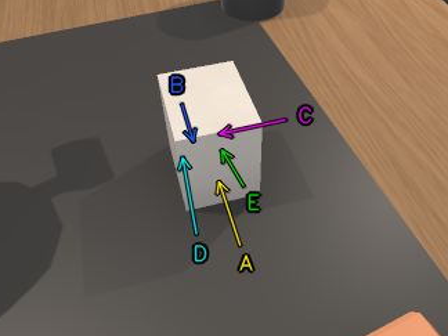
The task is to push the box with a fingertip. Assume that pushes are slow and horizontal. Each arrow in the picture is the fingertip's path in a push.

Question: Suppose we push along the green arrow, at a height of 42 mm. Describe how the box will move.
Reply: It slides along with almost no turn.
